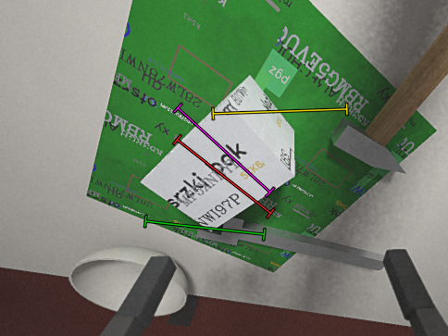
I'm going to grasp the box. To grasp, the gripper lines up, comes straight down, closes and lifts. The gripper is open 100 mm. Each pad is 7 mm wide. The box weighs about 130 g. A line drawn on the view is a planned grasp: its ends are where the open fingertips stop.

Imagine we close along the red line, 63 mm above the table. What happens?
It's held firmly, and lifts cleanly.
